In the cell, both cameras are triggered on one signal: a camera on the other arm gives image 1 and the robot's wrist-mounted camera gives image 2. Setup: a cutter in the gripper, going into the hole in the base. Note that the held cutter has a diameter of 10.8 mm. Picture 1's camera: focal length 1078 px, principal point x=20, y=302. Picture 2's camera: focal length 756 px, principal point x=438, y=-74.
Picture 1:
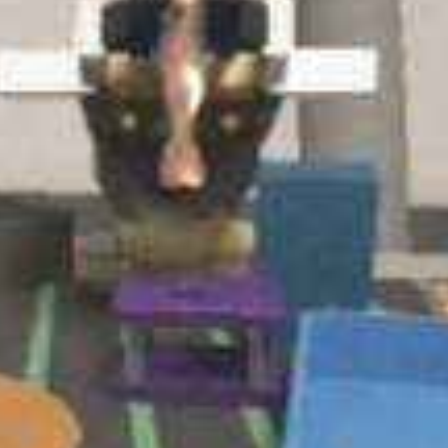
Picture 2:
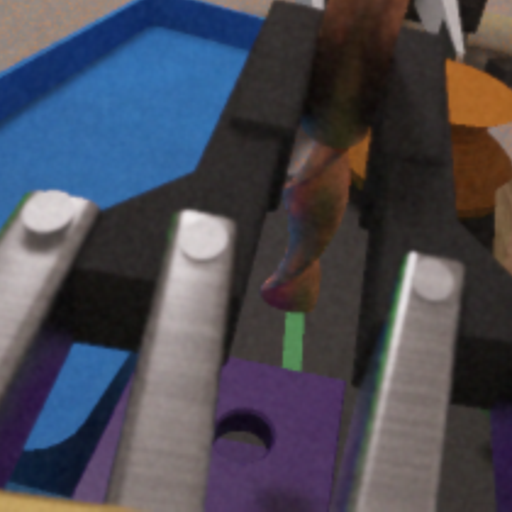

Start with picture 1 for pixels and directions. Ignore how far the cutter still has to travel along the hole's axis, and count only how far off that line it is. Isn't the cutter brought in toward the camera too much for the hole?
Yes
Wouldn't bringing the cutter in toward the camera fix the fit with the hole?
No
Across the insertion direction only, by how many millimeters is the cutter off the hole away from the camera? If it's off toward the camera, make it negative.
-2.0 mm
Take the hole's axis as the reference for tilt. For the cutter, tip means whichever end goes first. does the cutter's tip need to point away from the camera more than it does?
yes
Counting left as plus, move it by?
-1.8 mm
